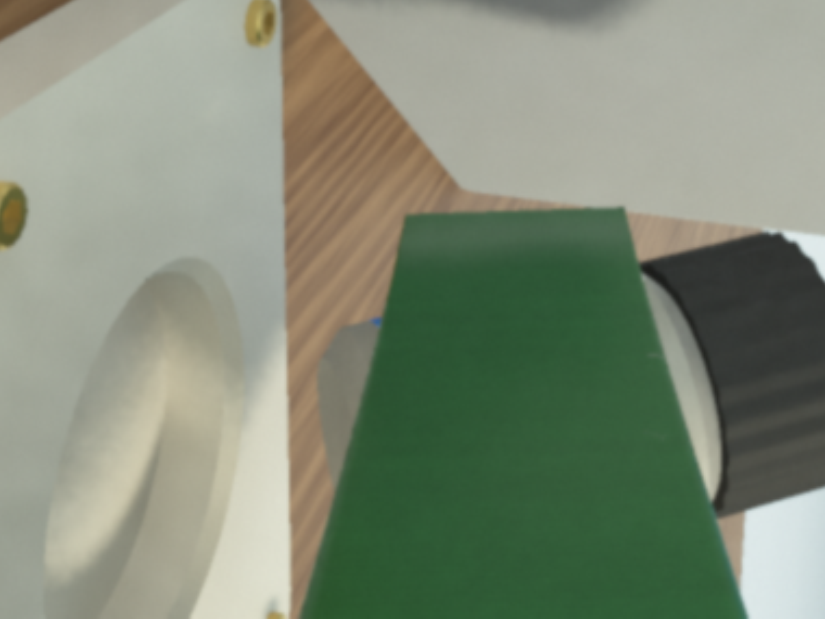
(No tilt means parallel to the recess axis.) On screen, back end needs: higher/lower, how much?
Lower, 24°
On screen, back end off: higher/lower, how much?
Higher, 24°
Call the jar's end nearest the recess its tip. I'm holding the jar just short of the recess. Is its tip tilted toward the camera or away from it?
Toward the camera.
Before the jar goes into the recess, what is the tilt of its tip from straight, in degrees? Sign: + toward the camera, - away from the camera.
+26°
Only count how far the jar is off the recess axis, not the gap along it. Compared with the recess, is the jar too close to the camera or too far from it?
Too far
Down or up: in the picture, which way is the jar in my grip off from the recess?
up
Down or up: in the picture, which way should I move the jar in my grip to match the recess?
down
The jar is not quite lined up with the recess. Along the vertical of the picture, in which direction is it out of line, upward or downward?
Upward
